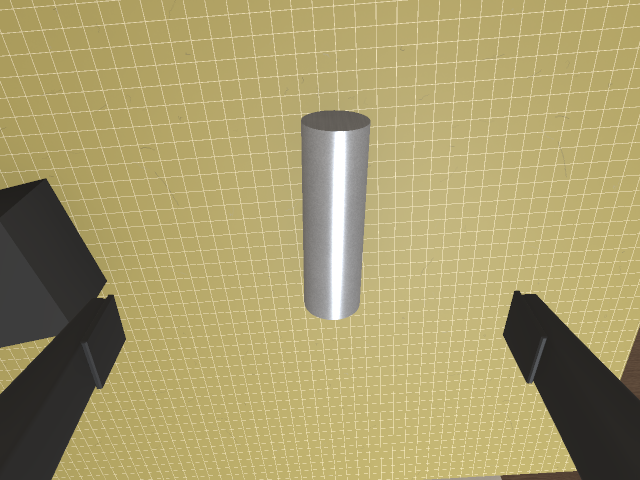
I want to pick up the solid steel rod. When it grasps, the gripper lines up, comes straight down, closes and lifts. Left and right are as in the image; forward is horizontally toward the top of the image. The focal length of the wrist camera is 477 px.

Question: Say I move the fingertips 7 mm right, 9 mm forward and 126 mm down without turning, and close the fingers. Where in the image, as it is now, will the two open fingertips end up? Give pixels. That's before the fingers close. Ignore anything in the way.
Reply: [228, 116] and [430, 115]

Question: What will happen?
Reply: It slips out of the fingers as they lift.

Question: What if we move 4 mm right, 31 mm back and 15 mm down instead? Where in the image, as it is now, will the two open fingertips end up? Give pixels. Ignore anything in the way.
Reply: [175, 365] and [482, 362]

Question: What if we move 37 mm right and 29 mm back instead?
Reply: [283, 399] and [622, 395]

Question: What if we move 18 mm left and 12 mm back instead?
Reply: [57, 355] and [425, 351]
